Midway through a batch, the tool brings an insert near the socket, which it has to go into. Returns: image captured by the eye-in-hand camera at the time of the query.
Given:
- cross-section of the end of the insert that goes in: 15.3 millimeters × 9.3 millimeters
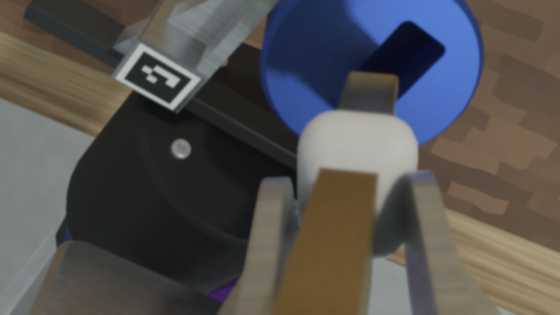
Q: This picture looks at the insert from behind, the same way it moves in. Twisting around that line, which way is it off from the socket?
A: Counterclockwise.

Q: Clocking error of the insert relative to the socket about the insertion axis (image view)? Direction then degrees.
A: CCW 38 deg

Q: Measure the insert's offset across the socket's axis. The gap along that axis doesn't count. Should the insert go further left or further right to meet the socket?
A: right

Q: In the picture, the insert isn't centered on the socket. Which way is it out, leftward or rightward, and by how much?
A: Leftward, 6.9 mm

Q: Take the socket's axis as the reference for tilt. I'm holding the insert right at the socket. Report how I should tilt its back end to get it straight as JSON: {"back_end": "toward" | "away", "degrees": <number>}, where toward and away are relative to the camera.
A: {"back_end": "away", "degrees": 11}

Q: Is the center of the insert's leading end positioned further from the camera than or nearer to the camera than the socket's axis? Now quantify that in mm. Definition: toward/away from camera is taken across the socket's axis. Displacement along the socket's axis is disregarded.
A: 4.9 mm further

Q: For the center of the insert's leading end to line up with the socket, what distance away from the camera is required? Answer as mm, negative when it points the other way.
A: -4.9

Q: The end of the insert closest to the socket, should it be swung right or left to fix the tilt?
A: It should be swung left.

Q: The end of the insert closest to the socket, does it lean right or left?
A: It leans right.

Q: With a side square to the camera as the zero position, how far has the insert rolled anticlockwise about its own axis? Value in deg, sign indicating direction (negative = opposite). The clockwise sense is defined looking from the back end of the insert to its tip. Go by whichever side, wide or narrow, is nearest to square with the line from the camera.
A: 8

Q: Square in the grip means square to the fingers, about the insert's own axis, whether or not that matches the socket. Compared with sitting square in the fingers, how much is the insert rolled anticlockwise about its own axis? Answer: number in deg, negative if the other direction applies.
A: -4

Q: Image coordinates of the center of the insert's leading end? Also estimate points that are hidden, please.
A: (371, 108)

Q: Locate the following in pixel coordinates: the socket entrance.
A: (398, 64)

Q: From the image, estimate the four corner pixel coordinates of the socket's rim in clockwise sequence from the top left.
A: (406, 16), (449, 49), (390, 108), (347, 79)

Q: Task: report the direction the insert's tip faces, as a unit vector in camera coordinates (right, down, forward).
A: [0.14, -0.38, 0.91]

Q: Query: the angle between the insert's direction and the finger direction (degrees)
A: 14

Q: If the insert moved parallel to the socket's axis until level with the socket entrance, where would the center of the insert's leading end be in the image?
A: (368, 91)
